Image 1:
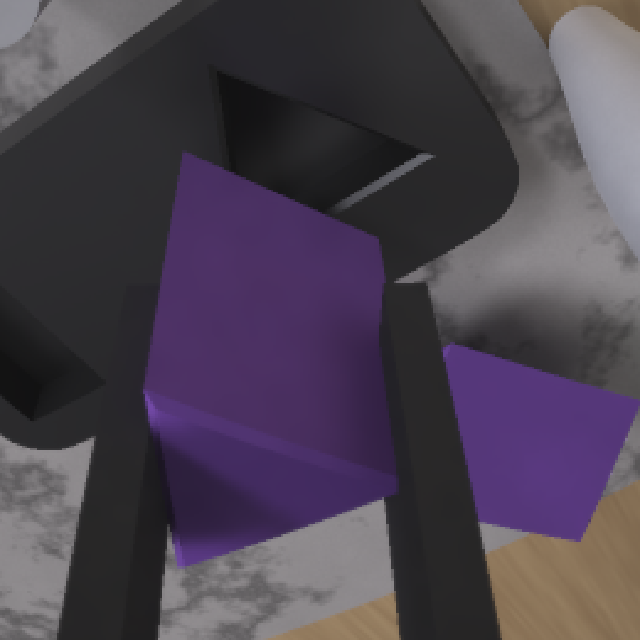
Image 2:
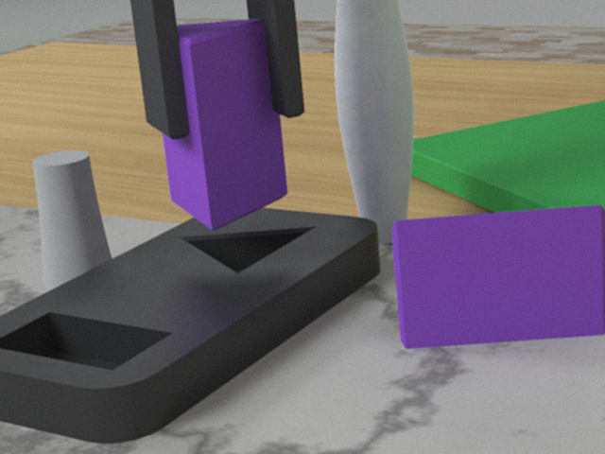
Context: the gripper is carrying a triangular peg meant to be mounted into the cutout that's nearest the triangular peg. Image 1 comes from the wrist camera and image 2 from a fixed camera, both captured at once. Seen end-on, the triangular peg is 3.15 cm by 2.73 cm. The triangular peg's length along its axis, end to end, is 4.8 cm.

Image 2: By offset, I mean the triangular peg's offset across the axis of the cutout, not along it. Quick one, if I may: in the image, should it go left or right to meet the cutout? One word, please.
right
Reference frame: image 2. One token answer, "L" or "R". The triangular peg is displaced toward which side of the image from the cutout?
L
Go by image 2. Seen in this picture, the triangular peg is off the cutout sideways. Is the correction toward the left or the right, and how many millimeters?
Toward the right, 4 mm
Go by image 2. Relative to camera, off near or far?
Near
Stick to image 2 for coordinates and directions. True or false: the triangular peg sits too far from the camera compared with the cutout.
False
